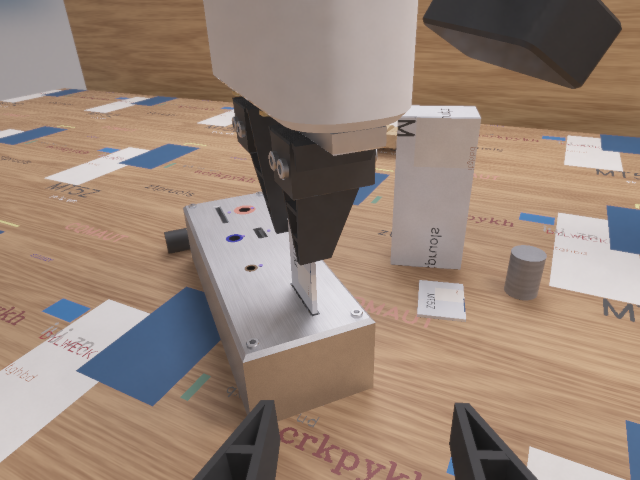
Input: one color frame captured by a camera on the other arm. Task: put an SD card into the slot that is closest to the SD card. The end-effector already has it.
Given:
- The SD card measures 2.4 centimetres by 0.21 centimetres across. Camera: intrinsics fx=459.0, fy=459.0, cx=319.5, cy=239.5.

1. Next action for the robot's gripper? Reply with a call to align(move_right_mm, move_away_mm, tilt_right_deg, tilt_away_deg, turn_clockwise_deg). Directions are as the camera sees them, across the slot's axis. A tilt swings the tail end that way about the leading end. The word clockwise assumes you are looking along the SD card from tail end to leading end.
align(0.0, 0.1, 0, 0, 0)
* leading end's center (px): (304, 297)
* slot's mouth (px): (304, 298)
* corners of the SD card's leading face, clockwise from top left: (292, 283), (296, 282), (317, 313), (312, 314)
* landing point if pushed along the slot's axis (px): (304, 298)
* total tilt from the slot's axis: 0.2 deg
